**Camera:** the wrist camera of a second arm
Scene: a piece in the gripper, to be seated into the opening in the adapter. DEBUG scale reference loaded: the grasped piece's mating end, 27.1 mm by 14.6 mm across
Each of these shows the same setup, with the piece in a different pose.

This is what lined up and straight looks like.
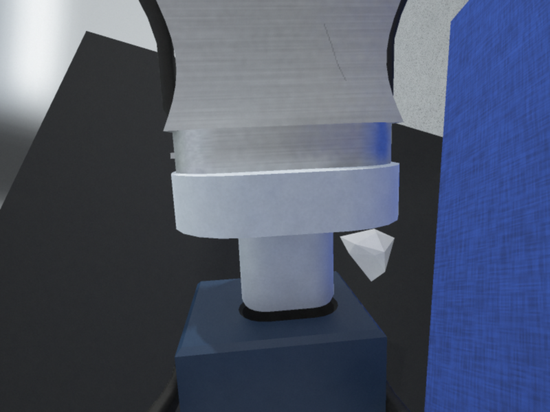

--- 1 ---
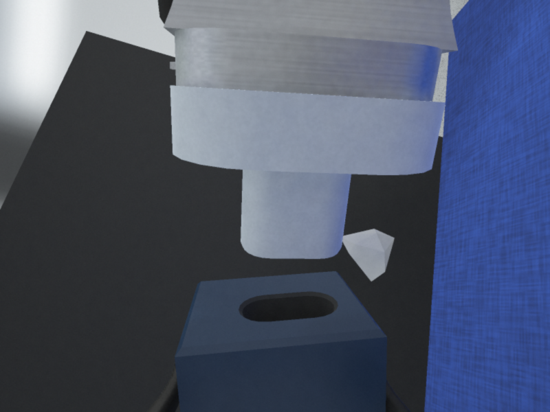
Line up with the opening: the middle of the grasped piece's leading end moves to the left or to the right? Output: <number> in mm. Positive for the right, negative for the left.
-1.3
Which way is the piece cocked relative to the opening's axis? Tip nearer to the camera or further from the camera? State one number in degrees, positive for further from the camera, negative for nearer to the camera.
8.1
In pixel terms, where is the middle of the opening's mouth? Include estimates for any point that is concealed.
(288, 305)
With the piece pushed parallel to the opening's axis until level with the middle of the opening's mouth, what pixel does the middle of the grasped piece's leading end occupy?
(293, 315)

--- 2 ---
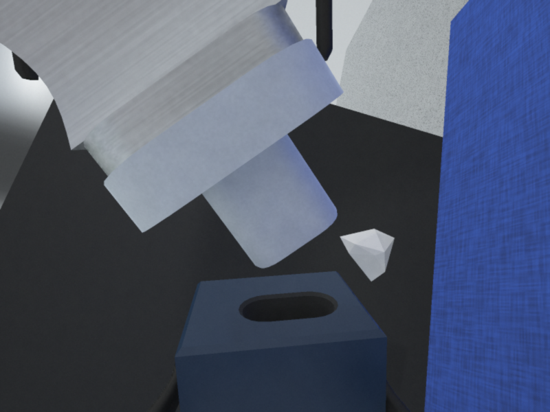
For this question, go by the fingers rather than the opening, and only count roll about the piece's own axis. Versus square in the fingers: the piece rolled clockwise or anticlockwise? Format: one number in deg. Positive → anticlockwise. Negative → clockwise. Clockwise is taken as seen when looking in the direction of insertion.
11.7
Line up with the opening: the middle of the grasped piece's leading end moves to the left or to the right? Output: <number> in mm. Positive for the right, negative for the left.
-3.2
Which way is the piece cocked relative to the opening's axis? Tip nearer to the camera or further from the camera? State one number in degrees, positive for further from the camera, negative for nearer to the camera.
3.9
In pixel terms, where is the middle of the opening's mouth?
(288, 305)
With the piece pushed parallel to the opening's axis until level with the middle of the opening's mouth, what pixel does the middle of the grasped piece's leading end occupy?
(299, 311)

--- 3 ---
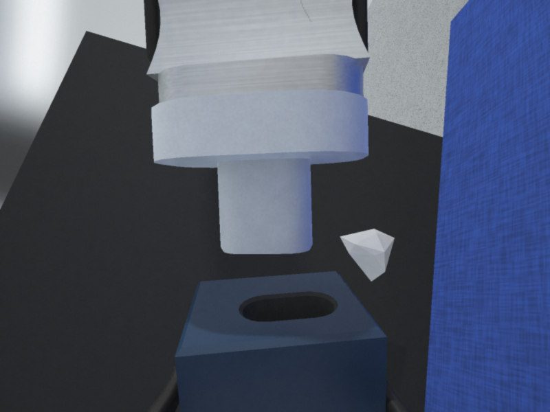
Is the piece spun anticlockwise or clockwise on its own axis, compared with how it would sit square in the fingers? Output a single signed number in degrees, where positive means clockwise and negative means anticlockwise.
12.3
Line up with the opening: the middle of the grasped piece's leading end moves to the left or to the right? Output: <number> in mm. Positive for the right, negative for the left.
5.8
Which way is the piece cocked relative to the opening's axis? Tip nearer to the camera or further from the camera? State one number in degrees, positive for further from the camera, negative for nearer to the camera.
-7.1
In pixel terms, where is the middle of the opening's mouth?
(288, 305)
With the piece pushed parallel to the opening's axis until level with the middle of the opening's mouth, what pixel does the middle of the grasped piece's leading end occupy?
(269, 302)

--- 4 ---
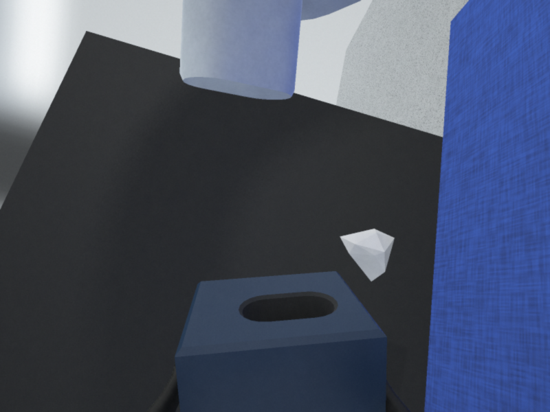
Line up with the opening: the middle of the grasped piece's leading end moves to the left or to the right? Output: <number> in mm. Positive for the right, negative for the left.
9.9
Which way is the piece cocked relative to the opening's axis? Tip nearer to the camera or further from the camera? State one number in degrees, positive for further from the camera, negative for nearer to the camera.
-2.0
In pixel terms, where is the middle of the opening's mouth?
(288, 305)
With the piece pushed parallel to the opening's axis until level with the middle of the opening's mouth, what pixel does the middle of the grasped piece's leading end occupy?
(253, 331)

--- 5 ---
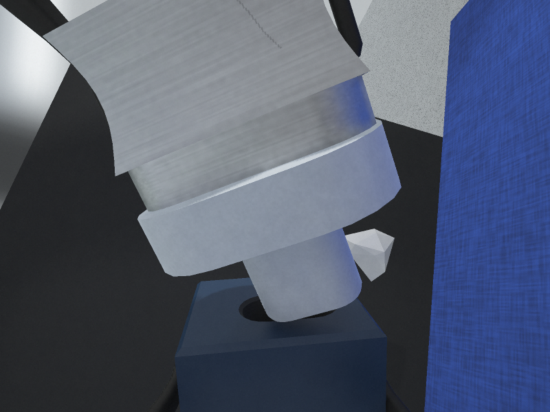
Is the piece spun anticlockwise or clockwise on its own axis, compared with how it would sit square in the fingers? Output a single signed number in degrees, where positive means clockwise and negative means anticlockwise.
0.0
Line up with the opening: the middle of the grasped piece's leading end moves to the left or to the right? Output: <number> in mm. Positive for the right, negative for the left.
-7.3
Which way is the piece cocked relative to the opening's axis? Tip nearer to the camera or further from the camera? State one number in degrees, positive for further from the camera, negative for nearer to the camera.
5.4
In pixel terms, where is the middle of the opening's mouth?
(288, 305)
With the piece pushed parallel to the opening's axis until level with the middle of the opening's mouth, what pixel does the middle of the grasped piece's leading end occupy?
(314, 319)

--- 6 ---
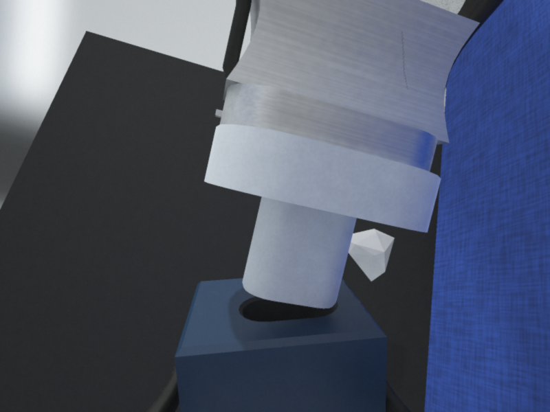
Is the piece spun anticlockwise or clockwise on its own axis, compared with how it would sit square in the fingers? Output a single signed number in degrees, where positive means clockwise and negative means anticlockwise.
0.0
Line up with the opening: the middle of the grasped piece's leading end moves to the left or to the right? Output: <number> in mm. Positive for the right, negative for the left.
-0.2
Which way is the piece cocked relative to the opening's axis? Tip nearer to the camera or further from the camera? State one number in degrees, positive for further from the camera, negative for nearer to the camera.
-7.7
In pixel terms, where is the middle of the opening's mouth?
(288, 305)
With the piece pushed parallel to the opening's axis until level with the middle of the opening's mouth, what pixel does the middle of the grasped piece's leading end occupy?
(289, 314)

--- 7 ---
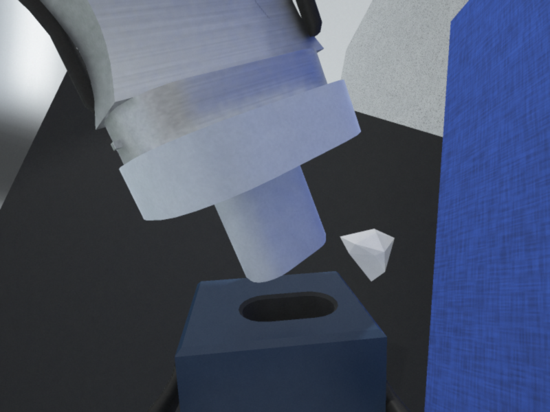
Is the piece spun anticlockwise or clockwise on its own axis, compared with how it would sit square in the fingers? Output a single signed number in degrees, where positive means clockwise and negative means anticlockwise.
-24.0
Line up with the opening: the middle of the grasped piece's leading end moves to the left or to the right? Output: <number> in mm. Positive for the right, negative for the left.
-0.6
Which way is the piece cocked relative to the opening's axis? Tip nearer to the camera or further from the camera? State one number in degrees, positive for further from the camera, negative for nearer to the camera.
3.1
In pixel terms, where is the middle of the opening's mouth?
(288, 305)
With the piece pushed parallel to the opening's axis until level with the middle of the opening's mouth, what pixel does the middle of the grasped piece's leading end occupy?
(290, 309)
